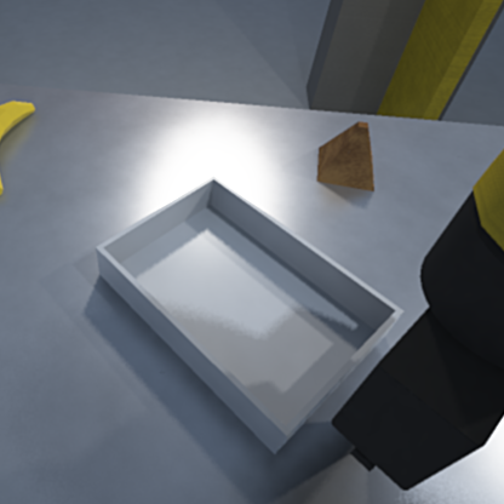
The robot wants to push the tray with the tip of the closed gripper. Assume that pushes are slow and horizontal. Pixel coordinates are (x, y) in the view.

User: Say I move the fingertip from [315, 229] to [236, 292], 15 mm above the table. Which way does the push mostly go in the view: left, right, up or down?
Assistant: left

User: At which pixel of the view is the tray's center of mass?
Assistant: [237, 296]

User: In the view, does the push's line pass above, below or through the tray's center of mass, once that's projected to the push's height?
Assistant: Through it

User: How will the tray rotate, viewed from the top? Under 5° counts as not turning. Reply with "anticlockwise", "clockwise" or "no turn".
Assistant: no turn
